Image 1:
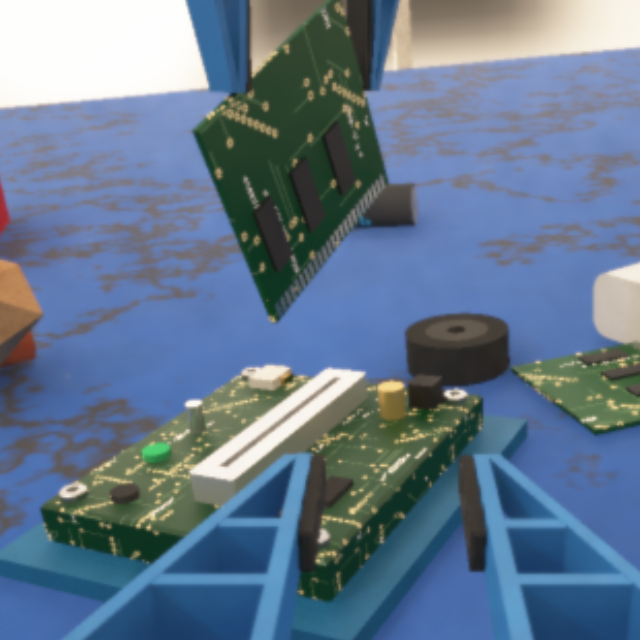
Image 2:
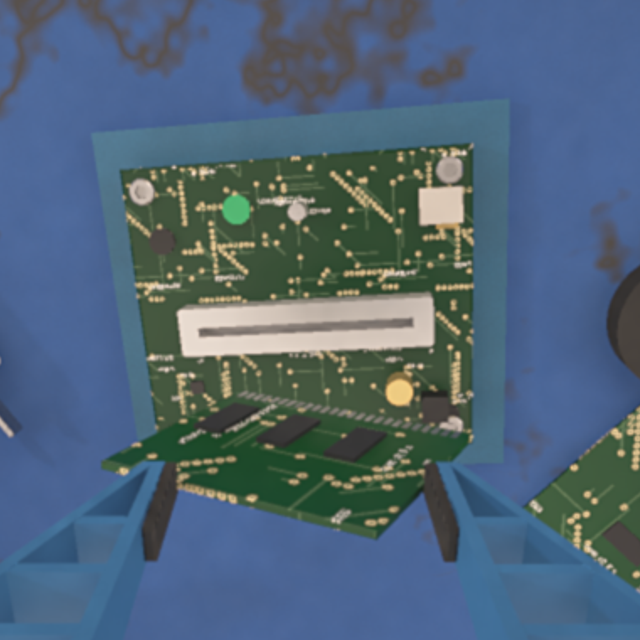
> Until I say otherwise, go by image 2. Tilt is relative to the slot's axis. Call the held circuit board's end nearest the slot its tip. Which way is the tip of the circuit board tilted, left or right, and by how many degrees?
Right, 22 degrees
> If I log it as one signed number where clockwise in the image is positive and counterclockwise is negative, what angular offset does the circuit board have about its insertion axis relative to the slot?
5°
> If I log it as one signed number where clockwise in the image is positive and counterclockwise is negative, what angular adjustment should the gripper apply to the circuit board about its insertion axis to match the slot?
-5°
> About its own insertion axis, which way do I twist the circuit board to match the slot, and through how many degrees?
Counterclockwise, through 5 degrees.
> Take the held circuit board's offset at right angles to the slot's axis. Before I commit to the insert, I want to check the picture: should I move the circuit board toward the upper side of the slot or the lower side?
Move it toward the upper side in the picture.
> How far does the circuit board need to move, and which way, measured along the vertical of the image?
9.7 mm toward the top
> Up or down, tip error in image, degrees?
Up 2°
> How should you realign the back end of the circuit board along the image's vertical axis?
Tilt it up
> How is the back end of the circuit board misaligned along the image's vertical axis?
Tilted down
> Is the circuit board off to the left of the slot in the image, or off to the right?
It's off to the right.
